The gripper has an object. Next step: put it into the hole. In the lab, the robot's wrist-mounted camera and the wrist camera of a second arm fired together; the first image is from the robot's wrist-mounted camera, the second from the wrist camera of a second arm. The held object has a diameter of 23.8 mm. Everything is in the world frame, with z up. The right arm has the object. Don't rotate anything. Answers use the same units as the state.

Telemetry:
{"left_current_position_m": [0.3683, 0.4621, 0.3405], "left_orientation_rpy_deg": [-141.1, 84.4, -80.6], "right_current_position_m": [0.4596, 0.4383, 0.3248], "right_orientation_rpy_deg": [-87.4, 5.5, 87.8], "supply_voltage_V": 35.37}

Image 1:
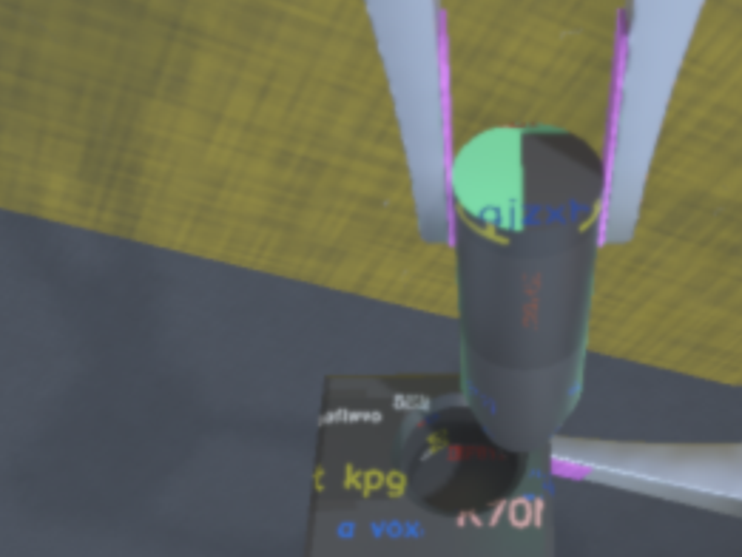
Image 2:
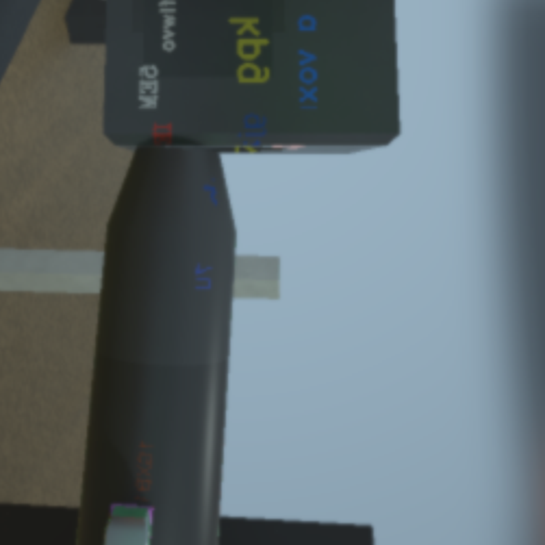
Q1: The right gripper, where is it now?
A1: [0.4596, 0.4383, 0.3248]

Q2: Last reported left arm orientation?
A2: [-141.1, 84.4, -80.6]
